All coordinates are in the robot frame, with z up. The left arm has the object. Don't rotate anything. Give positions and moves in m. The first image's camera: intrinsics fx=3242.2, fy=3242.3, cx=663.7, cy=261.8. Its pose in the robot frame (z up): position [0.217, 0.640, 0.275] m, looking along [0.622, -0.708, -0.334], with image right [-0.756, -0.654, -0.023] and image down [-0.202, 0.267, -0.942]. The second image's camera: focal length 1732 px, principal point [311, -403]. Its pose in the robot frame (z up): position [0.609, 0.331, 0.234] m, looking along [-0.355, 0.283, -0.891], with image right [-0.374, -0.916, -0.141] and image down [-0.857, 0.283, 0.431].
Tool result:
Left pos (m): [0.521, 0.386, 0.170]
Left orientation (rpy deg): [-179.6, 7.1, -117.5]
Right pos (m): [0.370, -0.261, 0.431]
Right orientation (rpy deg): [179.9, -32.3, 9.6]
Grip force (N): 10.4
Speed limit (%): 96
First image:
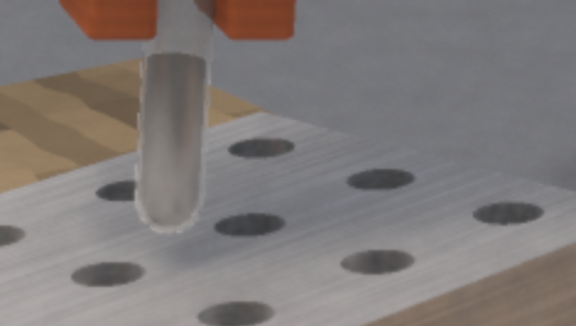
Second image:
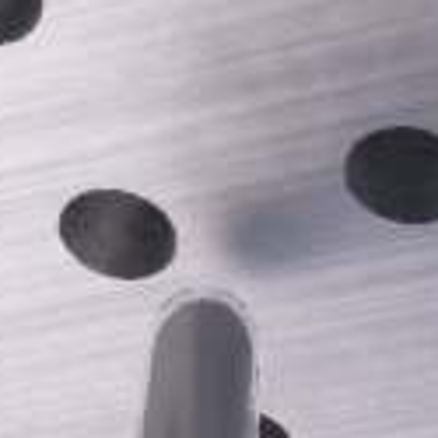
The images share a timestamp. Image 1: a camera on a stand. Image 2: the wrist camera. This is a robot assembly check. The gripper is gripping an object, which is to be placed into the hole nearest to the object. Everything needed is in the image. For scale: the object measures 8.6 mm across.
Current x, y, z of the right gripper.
[0.370, -0.261, 0.431]

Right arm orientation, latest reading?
[179.9, -32.3, 9.6]
